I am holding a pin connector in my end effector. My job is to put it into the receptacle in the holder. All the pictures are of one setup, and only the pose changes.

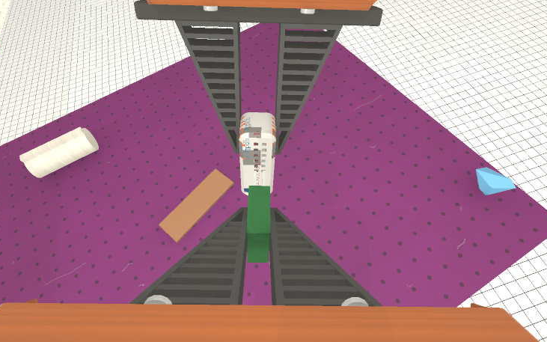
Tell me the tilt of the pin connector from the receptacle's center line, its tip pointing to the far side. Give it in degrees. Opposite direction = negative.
0
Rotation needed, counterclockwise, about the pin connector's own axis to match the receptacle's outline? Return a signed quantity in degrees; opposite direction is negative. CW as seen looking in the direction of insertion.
0
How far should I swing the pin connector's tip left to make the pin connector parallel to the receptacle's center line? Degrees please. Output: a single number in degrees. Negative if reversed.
0
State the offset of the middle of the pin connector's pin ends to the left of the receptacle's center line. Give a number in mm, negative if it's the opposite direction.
0.0
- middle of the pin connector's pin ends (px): (259, 185)

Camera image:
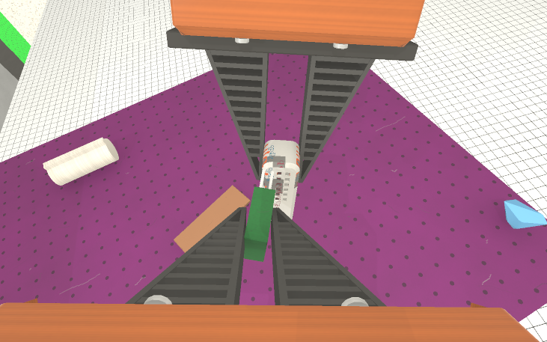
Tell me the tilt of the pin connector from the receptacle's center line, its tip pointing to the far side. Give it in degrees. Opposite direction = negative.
-10
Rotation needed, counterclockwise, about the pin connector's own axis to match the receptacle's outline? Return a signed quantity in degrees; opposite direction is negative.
3
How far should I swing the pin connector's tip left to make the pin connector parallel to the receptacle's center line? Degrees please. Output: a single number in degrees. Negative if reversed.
5
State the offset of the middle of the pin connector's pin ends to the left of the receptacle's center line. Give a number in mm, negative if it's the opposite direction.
6.8
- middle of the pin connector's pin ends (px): (266, 182)

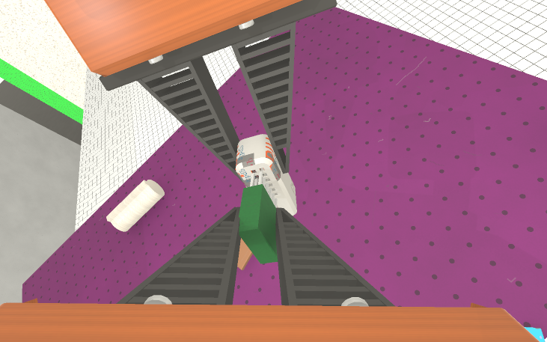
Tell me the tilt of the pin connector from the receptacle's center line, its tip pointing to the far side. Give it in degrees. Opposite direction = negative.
4
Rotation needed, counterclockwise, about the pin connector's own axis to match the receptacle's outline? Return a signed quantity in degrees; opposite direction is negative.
-1
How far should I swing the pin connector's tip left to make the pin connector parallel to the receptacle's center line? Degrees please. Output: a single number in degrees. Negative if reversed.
4
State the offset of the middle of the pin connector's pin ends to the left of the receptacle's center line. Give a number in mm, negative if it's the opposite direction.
0.0
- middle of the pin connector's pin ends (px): (265, 187)

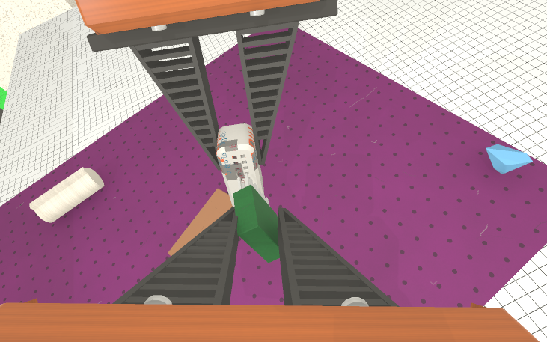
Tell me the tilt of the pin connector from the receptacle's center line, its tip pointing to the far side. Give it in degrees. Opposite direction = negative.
4
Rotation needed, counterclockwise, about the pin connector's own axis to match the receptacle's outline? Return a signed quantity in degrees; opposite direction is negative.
-21
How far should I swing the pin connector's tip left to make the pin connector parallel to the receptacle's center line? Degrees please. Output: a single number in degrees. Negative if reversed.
-5
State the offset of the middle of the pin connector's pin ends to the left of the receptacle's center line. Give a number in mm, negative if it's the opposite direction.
-4.5
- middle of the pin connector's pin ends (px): (253, 188)

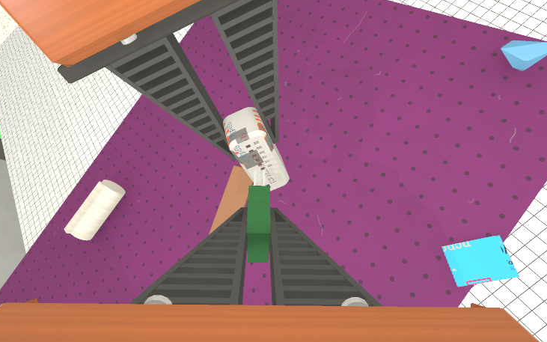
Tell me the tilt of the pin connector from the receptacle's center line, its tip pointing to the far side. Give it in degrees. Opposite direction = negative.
7
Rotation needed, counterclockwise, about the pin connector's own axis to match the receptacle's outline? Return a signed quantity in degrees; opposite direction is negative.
21
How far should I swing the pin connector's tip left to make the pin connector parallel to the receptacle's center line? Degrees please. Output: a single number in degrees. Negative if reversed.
14
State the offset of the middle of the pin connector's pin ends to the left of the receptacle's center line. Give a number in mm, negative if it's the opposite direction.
3.7
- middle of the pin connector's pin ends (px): (259, 185)

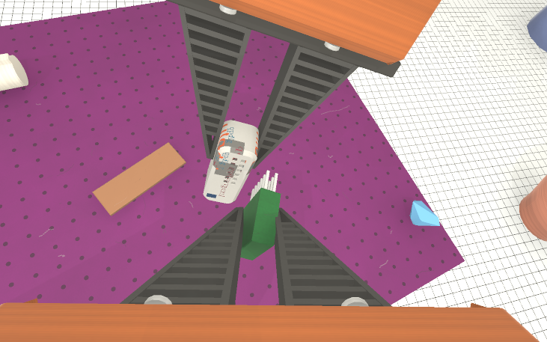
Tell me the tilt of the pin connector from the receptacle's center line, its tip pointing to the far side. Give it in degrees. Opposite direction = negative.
-4
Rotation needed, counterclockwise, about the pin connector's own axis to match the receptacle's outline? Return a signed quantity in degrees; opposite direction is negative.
3
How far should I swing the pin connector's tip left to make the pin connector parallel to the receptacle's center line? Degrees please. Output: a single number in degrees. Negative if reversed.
6
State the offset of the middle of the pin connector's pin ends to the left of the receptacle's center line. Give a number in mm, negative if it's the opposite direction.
-13.2
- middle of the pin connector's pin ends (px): (264, 182)

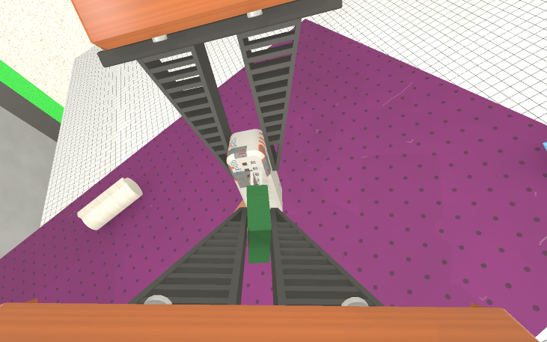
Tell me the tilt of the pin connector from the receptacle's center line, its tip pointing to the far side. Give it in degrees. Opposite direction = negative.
0
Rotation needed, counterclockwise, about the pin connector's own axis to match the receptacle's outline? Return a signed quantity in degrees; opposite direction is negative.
16
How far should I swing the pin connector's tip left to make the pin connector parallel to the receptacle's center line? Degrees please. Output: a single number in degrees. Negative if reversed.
-5
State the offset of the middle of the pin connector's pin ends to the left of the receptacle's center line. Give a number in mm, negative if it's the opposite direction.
-0.7
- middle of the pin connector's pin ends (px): (255, 186)

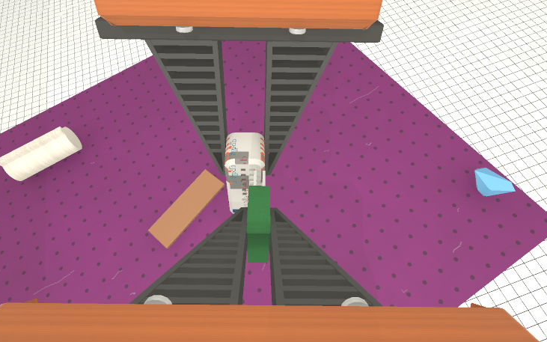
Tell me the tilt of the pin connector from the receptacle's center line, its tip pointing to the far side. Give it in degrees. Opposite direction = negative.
5
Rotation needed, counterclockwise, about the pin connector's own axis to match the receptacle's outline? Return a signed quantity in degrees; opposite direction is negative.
0
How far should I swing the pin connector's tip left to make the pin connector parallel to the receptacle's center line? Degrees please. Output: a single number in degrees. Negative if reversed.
2
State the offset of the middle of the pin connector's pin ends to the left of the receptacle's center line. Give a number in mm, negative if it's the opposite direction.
-4.8
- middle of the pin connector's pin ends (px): (259, 185)
